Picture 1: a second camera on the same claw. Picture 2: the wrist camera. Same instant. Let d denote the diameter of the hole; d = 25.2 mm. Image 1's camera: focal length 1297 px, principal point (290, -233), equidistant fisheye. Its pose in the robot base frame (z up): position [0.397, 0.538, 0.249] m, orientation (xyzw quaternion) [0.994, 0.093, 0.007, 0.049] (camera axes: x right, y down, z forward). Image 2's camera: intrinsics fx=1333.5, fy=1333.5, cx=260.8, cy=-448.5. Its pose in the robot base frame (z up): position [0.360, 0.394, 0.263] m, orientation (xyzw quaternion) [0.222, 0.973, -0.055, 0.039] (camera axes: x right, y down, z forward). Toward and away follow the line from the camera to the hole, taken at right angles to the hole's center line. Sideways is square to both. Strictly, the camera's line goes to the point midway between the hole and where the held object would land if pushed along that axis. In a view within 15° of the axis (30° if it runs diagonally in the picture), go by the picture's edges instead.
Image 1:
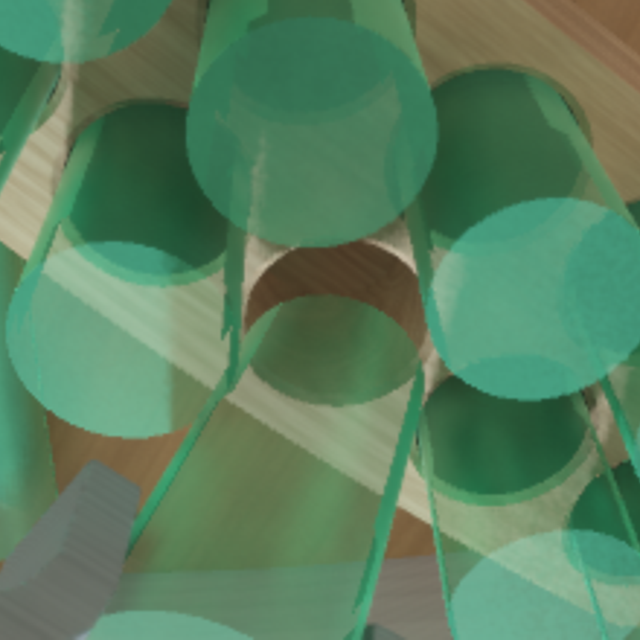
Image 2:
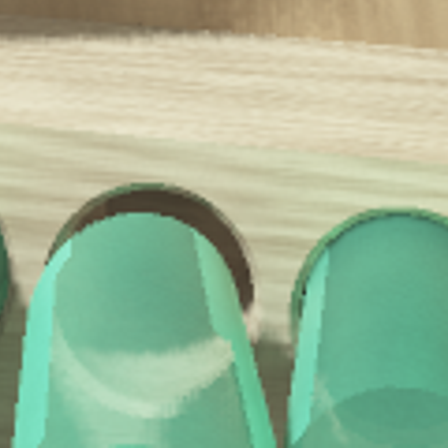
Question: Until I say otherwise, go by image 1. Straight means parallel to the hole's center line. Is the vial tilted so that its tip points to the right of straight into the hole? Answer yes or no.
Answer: yes
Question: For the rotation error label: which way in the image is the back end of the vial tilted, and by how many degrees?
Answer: Left, 11°
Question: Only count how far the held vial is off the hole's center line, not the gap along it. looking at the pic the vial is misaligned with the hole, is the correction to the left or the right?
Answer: to the right
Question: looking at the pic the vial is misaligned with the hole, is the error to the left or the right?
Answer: to the left
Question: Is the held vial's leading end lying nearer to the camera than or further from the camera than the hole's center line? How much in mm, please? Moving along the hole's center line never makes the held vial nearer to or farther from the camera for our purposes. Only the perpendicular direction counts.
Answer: 2 mm further
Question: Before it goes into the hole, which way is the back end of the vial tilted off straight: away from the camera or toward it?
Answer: The back end is tilted 7° toward the camera.
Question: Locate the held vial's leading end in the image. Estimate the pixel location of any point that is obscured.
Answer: (331, 376)
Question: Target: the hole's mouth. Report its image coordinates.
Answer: (337, 324)
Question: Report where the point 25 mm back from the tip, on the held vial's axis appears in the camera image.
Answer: (291, 471)
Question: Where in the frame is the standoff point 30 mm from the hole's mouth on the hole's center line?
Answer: (347, 450)
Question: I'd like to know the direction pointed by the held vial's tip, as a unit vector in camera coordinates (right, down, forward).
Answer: [0.20, 0.00, 0.98]
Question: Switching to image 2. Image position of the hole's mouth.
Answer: (151, 299)
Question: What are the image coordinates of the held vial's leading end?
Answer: (133, 321)
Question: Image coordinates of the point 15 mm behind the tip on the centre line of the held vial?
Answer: (138, 384)
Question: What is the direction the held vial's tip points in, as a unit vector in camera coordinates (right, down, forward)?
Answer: [-0.12, 0.13, 0.98]
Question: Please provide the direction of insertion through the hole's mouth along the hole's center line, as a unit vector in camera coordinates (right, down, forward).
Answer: [0.10, 0.09, 0.99]
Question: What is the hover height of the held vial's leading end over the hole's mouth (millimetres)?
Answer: 10
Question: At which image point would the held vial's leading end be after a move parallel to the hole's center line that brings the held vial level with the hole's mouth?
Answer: (150, 280)
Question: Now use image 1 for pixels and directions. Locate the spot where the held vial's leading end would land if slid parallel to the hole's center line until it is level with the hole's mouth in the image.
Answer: (328, 335)
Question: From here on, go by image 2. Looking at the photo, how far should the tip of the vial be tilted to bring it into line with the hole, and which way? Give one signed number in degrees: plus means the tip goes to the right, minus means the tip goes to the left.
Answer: 11°
